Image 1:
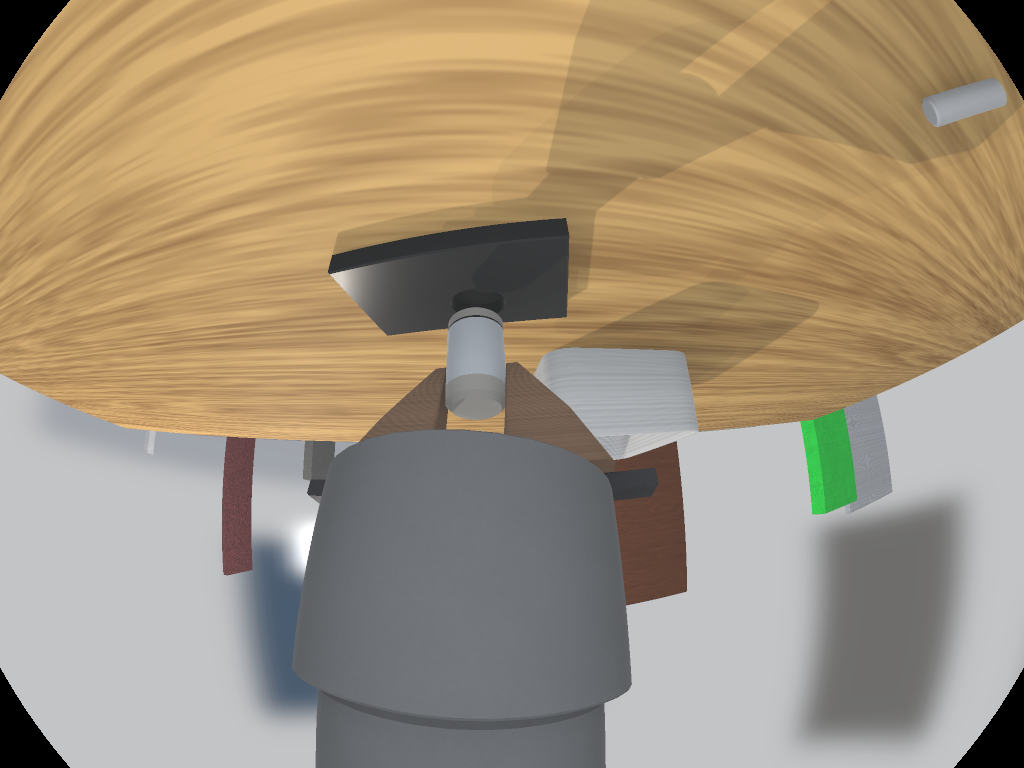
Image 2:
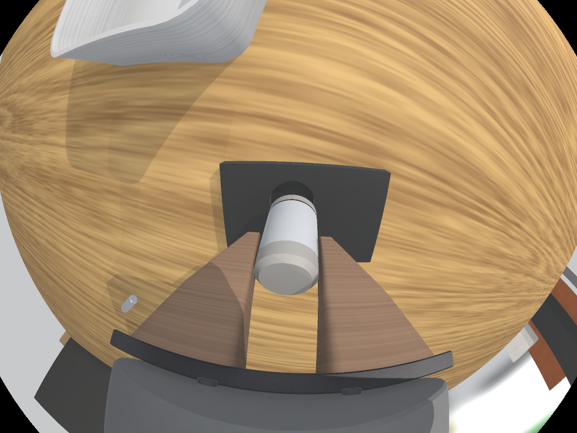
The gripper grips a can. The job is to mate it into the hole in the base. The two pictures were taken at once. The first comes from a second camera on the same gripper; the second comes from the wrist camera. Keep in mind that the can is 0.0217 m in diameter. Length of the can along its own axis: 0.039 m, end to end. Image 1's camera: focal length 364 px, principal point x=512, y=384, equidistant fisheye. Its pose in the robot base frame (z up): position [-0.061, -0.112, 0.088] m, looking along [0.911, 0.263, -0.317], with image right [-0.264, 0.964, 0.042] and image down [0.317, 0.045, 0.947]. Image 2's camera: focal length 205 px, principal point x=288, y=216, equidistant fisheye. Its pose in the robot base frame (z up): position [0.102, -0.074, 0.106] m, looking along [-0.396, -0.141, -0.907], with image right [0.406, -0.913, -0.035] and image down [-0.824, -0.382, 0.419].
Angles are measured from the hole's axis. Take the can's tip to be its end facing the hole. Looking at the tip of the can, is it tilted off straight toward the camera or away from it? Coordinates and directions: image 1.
Away
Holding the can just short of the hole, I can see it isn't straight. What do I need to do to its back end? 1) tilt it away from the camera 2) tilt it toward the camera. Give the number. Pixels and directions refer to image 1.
1
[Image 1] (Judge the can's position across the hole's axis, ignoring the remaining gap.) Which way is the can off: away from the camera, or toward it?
toward
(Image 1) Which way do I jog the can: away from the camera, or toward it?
away
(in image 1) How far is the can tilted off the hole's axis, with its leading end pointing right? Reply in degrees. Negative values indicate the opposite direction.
-0.1
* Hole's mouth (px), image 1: x=478, y=303
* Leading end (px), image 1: x=475, y=321
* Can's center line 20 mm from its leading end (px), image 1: x=475, y=363
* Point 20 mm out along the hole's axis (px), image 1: x=478, y=347
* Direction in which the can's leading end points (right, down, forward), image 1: [-0.06, -0.87, 0.49]
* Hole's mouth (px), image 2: x=292, y=203
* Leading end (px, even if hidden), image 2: x=293, y=212
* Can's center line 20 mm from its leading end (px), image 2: x=289, y=241
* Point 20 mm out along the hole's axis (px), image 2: x=291, y=220
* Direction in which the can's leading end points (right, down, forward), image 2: [0.08, -0.58, 0.81]
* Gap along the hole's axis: 9.2 mm
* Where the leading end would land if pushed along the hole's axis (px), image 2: x=293, y=205
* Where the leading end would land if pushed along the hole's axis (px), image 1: x=475, y=302
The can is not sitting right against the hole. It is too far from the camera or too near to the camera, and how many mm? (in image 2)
Too far from the camera, by 1.4 mm.
